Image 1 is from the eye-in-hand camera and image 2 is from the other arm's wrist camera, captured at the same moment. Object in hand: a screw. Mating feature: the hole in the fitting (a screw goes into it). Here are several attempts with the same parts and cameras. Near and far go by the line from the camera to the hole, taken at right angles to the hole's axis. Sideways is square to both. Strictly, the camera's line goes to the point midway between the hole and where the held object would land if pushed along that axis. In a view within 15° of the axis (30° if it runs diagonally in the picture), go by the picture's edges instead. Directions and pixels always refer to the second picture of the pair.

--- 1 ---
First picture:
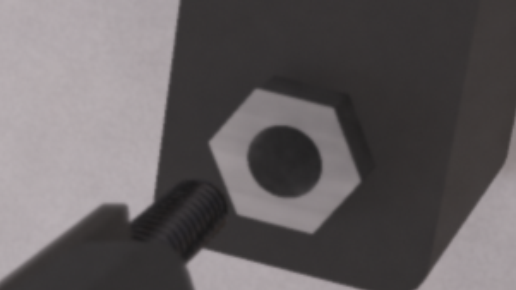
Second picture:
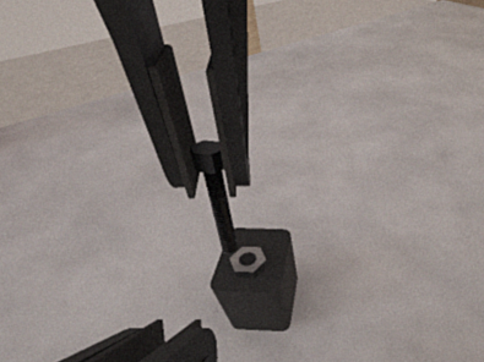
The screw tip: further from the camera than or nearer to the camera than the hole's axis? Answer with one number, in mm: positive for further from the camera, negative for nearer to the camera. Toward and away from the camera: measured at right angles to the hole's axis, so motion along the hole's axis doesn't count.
-0.2

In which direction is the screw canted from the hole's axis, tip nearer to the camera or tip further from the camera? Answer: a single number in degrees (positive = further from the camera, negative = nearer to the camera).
-2

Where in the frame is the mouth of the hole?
(247, 258)

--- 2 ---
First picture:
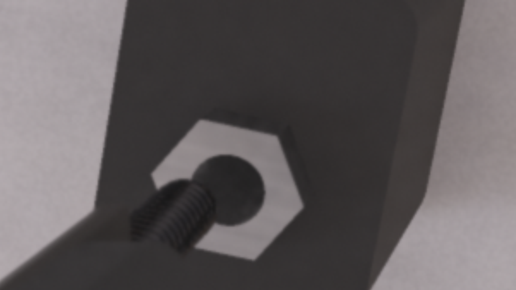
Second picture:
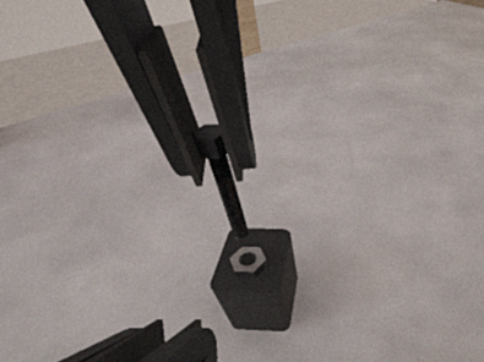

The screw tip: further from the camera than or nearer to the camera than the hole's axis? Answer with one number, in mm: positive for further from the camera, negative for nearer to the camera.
2.1

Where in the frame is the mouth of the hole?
(247, 258)

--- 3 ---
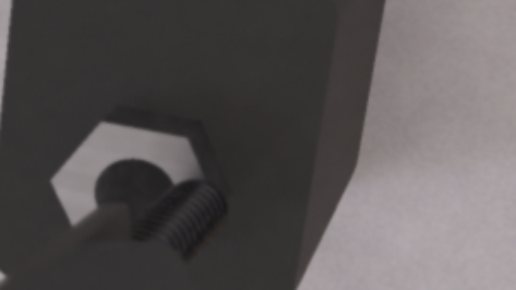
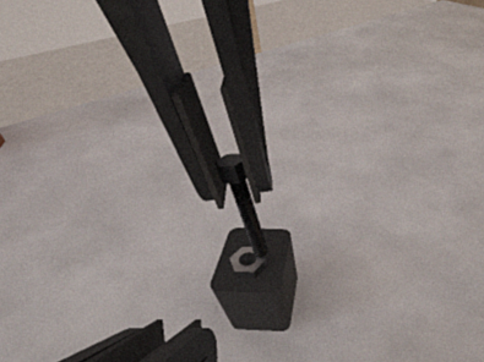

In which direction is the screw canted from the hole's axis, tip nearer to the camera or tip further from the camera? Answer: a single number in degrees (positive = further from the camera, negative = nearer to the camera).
-6

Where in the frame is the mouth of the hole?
(247, 258)

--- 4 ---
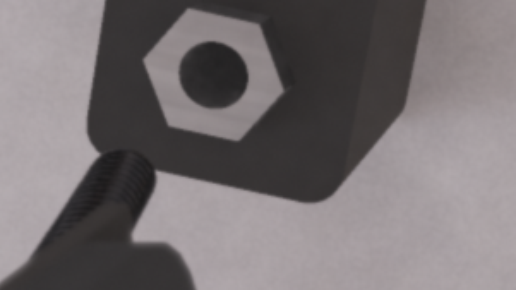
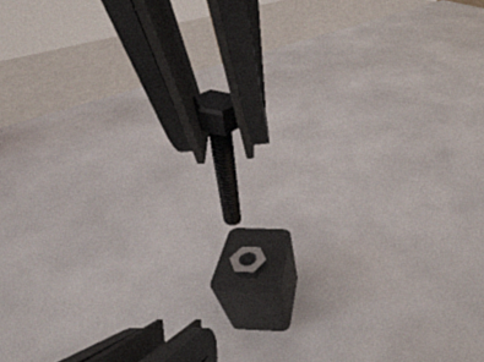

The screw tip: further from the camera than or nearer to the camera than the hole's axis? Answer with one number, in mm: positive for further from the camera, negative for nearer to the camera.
-3.5

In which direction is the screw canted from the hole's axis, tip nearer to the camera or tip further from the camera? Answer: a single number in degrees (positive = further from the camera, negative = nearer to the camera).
8

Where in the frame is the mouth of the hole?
(247, 258)

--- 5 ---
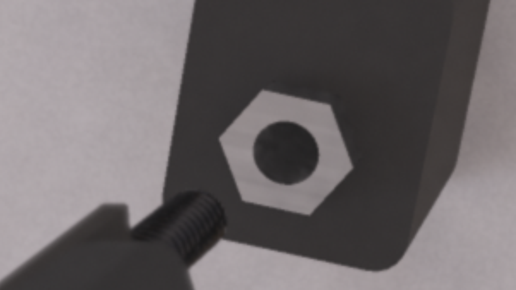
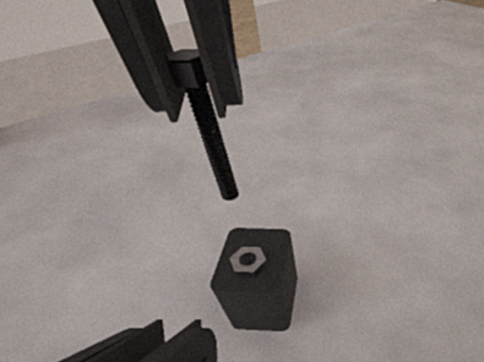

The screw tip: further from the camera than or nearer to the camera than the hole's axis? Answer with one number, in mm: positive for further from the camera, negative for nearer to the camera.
2.4

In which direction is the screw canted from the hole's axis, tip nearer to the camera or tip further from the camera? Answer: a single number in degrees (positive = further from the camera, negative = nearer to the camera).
-2

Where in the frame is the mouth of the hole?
(247, 258)
